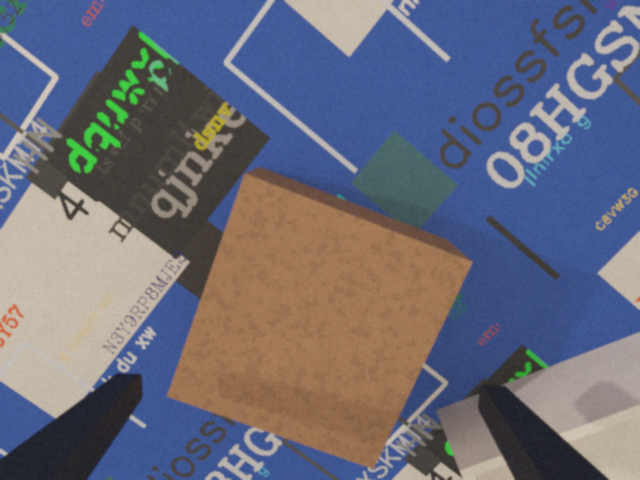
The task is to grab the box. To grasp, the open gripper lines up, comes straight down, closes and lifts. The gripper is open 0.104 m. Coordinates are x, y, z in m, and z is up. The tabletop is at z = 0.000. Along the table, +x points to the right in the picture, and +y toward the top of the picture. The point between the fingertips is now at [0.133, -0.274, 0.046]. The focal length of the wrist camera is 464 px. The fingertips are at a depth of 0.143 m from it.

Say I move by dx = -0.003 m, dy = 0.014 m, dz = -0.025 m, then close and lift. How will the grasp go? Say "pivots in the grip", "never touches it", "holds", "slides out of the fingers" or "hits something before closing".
holds
